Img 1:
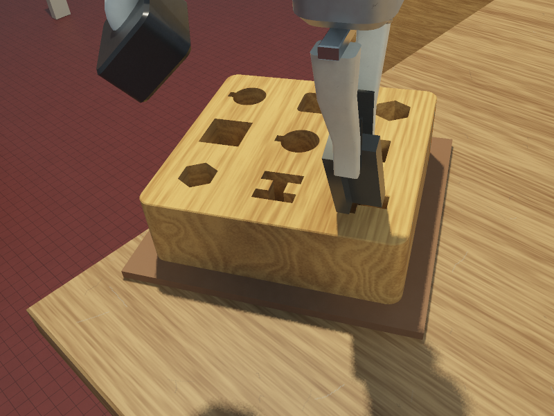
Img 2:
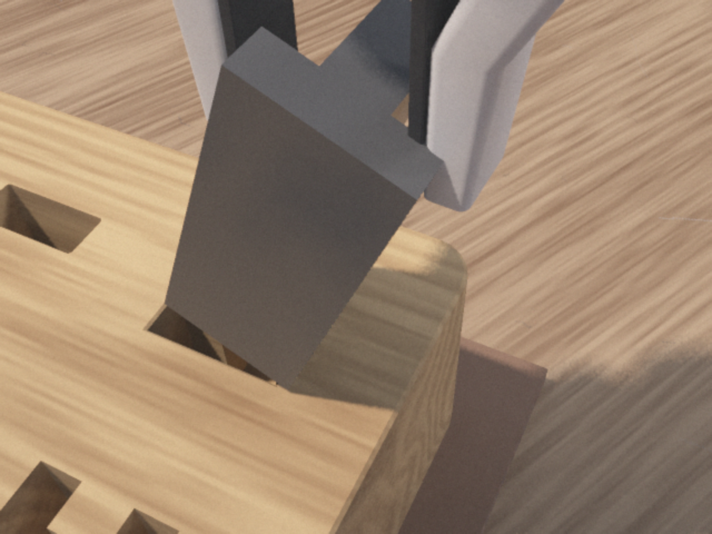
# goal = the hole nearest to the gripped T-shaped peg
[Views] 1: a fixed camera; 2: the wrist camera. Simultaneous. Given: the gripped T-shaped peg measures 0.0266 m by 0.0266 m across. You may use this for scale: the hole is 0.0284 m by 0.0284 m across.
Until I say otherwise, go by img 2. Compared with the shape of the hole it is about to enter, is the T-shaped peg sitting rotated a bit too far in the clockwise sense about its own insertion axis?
Yes
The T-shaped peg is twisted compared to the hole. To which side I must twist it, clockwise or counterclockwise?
Counterclockwise
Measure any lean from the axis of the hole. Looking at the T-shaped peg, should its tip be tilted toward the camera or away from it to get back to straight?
toward
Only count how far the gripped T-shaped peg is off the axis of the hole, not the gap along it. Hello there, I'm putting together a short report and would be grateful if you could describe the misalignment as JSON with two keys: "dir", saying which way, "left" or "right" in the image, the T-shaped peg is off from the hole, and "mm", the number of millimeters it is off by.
{"dir": "right", "mm": 3}
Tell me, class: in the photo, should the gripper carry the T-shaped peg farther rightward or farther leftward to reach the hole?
It should carry it farther leftward.
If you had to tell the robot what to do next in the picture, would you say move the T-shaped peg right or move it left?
I'd say move it left.
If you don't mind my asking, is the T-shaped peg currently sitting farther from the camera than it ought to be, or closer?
closer
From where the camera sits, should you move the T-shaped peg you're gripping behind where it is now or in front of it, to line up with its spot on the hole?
Behind
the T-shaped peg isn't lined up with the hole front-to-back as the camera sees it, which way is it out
forward, toward the camera
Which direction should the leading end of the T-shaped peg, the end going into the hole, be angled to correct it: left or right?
right
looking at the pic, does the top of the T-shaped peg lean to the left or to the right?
right
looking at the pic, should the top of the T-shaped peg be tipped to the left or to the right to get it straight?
left
